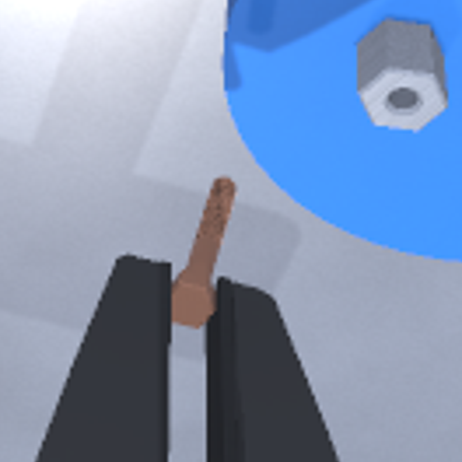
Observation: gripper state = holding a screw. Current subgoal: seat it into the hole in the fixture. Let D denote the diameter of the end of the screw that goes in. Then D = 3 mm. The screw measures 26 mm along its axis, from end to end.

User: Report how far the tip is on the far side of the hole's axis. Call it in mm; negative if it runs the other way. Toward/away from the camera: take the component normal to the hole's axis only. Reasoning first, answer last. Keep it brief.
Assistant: Tip at (224, 187), hole at (403, 102)
Gap along the axis ≈ 7.4 mm
Pushed straight in, it lands at (227, 140)
Its miss has a component of 42.9 px away from the camera
Scale that way ≈ 6.04 px/mm
Offset = 42.9 / 6.04 = 7.1 mm
So: 7.1
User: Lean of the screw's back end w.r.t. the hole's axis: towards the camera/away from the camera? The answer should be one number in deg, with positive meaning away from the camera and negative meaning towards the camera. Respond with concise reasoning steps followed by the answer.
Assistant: If it were straight, the screw would be seen about 48° from end-on
It's seen about 27° from end-on
Its back end leans 48 - 27 = 21° towards the camera, so its tip points away from the camera
So: -21
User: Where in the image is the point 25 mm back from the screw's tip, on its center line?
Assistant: (190, 299)
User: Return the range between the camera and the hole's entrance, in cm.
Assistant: 18.3 cm
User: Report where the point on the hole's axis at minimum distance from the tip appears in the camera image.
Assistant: (406, 148)
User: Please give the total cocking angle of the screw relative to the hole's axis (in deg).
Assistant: 22°
